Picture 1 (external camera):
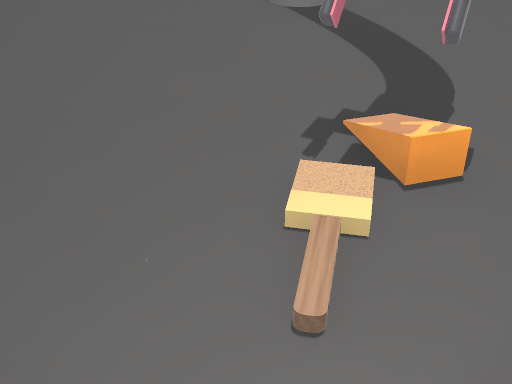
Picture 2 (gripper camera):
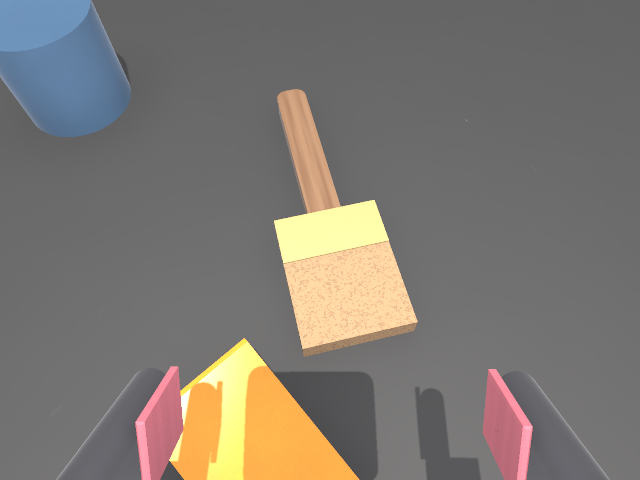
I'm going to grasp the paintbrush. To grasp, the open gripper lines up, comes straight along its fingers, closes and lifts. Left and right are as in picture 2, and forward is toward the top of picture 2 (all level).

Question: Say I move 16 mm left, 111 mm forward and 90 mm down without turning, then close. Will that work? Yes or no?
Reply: No
